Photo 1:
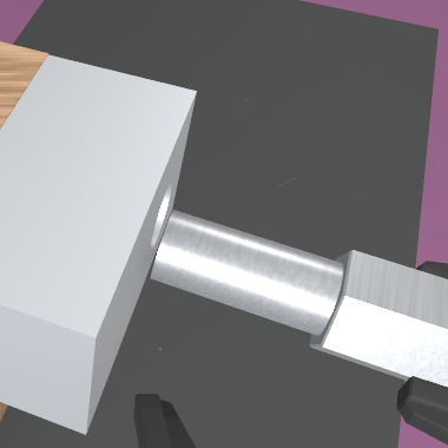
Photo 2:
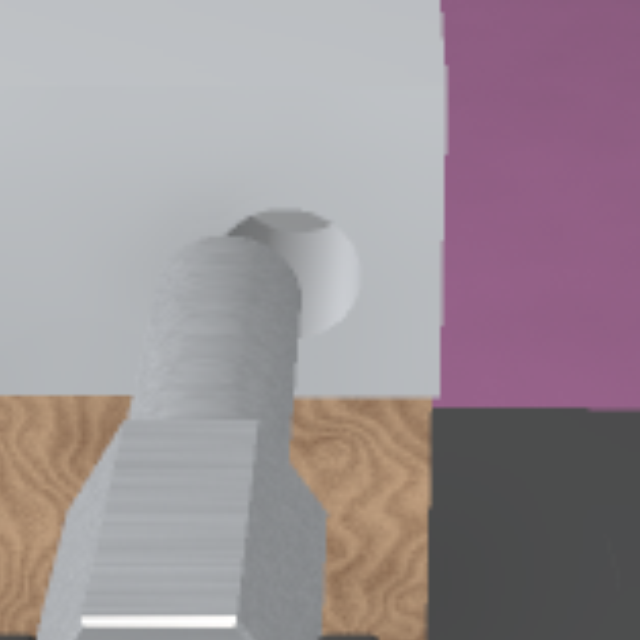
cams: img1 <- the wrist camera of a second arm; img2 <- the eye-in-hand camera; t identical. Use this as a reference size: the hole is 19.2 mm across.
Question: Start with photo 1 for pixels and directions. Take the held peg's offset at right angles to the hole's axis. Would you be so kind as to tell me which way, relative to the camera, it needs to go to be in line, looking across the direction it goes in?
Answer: Away from the camera

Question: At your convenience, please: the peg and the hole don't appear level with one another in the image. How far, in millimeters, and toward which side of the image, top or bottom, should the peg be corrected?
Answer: Toward the top, 7 mm

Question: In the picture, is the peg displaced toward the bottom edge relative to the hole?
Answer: Yes

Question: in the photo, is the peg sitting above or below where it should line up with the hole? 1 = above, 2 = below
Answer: 2

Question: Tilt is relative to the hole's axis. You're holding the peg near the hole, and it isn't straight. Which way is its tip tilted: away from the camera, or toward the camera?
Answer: toward
